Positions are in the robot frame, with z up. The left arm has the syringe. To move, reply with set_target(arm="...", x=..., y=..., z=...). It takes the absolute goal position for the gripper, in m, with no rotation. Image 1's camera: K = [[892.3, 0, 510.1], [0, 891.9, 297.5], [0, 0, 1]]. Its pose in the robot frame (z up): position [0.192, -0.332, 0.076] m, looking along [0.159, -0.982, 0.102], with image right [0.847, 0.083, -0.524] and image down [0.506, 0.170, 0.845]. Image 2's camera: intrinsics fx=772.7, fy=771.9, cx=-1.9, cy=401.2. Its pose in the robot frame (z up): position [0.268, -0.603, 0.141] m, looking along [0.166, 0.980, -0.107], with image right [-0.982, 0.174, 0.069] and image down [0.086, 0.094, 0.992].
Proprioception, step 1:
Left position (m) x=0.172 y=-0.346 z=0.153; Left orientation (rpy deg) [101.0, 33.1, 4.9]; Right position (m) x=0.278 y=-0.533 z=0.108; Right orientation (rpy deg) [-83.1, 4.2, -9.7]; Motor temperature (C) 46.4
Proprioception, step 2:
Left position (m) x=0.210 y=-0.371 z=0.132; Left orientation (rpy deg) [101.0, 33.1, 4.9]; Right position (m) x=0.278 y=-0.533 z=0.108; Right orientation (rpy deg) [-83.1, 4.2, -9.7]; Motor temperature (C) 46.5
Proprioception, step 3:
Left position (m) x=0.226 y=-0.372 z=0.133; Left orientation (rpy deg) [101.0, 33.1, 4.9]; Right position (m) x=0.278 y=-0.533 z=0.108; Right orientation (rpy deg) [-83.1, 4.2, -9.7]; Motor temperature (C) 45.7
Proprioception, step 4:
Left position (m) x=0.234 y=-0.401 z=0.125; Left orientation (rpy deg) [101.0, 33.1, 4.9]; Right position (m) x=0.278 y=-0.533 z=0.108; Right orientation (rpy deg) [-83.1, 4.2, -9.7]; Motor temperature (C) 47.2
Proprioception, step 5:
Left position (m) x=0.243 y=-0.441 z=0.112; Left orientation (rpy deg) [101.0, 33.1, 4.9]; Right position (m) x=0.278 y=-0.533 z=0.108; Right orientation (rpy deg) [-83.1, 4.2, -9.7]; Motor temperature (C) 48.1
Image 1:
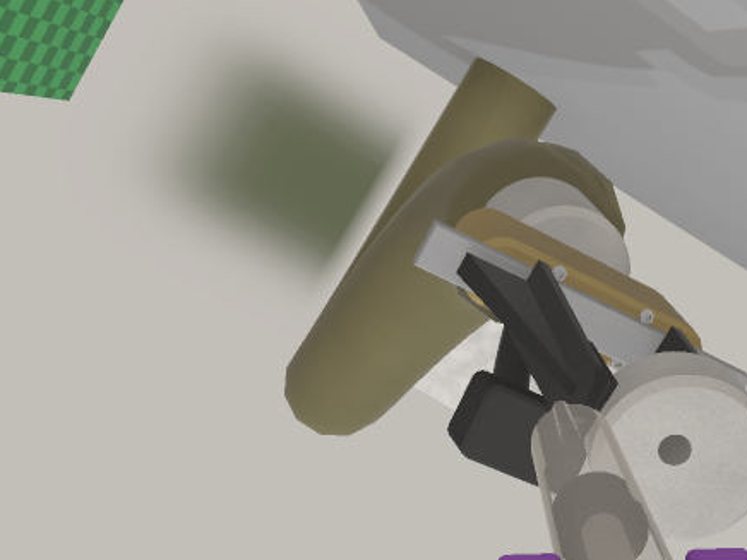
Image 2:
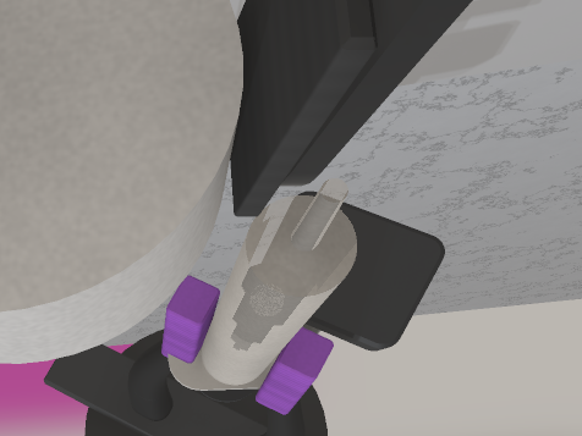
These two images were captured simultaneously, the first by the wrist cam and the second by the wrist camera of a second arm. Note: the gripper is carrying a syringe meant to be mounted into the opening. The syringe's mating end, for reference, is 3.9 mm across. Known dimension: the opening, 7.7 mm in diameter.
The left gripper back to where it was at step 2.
set_target(arm="left", x=0.210, y=-0.371, z=0.132)
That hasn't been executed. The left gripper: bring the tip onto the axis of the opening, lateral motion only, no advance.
set_target(arm="left", x=0.275, y=-0.441, z=0.112)
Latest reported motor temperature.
48.1 C
